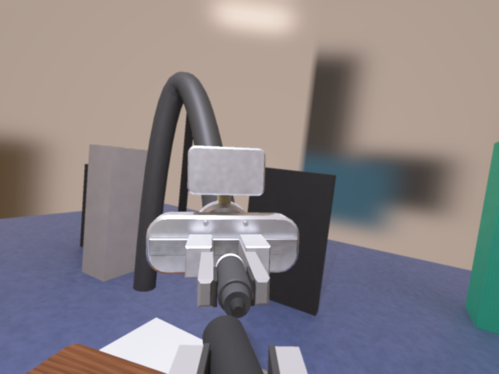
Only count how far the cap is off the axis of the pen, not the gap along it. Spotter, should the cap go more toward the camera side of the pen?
Yes
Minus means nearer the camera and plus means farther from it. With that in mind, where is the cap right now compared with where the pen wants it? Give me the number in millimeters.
+4.0 mm
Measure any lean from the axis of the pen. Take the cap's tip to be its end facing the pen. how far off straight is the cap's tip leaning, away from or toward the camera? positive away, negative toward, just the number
-2°
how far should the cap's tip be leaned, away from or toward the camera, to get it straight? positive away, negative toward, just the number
+2°
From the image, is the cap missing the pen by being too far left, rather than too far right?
Yes
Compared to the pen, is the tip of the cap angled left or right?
Left.
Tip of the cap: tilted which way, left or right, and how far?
7° to the left
